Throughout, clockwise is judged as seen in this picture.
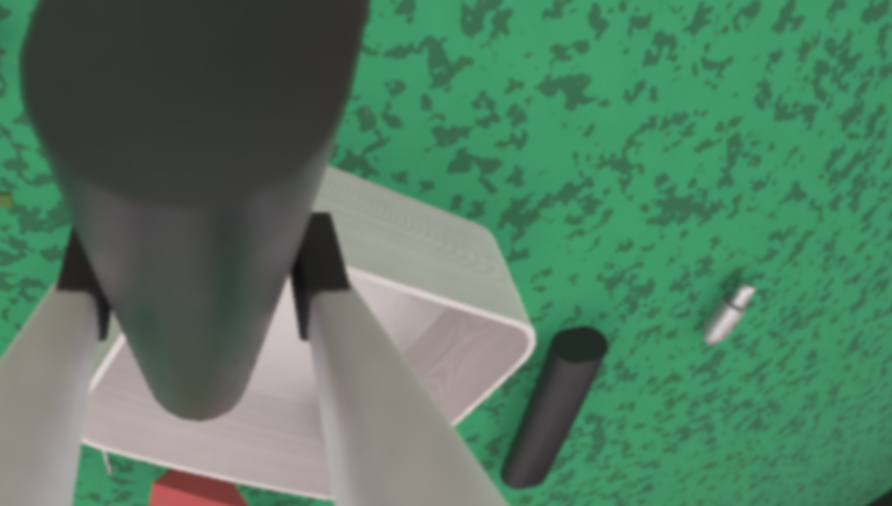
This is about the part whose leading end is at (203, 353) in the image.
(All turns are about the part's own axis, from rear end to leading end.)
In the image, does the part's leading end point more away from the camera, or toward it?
away
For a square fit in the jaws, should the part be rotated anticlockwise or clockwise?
anticlockwise
